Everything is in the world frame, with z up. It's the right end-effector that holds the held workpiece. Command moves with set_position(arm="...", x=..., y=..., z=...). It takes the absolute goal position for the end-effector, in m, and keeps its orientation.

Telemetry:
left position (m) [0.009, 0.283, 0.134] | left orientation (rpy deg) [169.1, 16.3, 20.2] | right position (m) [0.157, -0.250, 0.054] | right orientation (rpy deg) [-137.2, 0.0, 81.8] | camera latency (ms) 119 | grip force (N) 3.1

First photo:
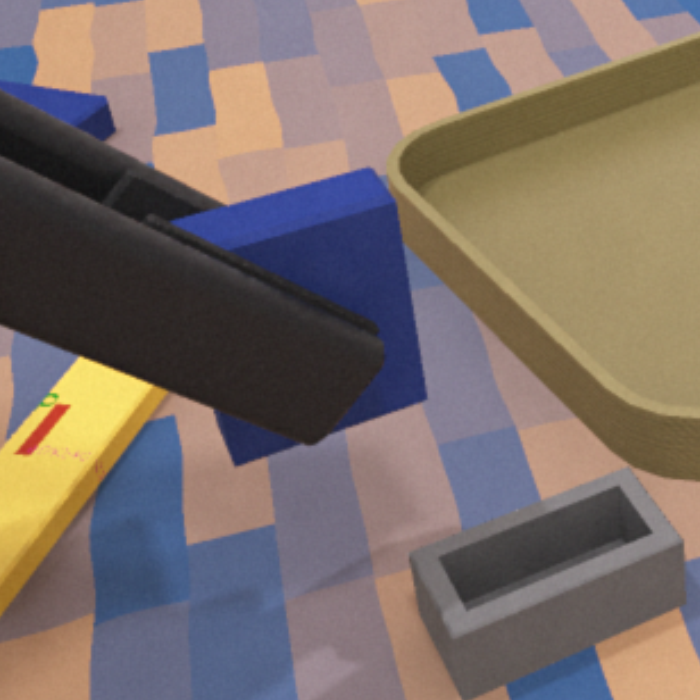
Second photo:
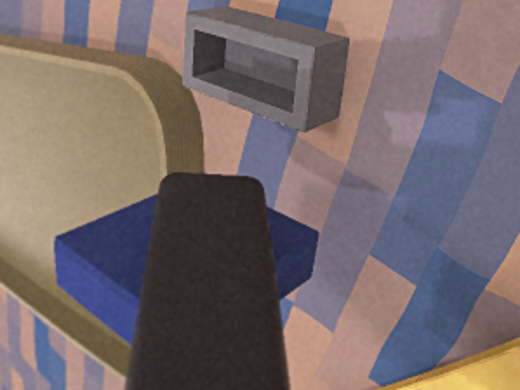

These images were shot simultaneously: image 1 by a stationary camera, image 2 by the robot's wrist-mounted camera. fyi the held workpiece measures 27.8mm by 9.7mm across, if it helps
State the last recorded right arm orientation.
[-137.2, 0.0, 81.8]
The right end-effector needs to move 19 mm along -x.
set_position(arm="right", x=0.138, y=-0.250, z=0.054)
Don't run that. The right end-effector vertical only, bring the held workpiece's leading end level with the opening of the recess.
set_position(arm="right", x=0.157, y=-0.250, z=0.033)
